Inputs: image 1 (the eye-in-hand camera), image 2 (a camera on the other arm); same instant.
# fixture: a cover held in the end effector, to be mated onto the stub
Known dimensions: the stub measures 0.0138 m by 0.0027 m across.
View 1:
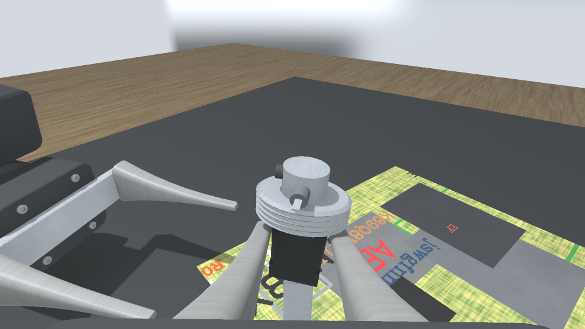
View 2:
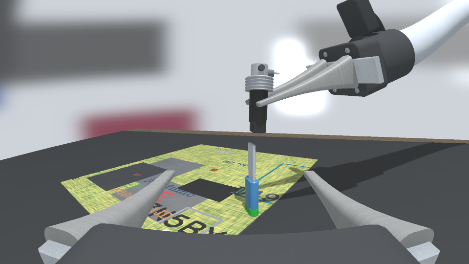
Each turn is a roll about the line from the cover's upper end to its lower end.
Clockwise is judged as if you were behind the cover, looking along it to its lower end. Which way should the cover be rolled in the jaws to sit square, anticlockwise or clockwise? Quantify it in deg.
11° anticlockwise
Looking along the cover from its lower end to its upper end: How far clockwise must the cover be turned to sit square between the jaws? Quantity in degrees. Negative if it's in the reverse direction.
11
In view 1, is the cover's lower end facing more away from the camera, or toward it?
away
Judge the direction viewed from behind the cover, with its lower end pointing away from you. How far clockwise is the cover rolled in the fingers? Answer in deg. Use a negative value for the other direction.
11
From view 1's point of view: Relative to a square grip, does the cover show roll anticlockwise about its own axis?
no
